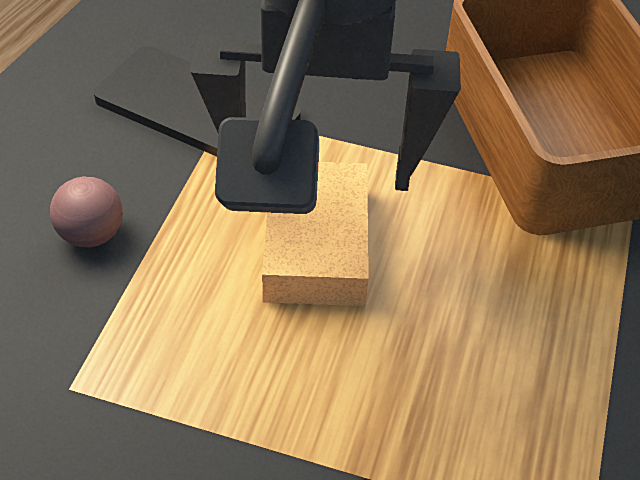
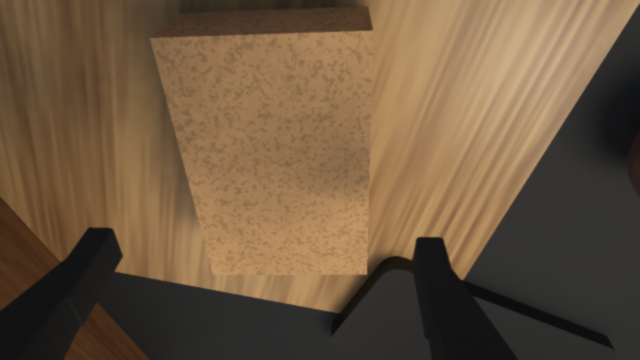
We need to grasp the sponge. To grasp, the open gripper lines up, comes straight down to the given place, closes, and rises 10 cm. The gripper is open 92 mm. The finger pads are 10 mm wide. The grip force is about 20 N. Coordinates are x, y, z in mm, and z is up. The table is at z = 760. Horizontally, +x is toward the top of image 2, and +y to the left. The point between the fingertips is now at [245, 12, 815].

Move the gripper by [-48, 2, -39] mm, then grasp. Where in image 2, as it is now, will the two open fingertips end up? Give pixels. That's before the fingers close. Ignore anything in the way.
[178, 260] and [383, 267]

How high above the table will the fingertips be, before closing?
16 mm

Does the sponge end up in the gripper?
No
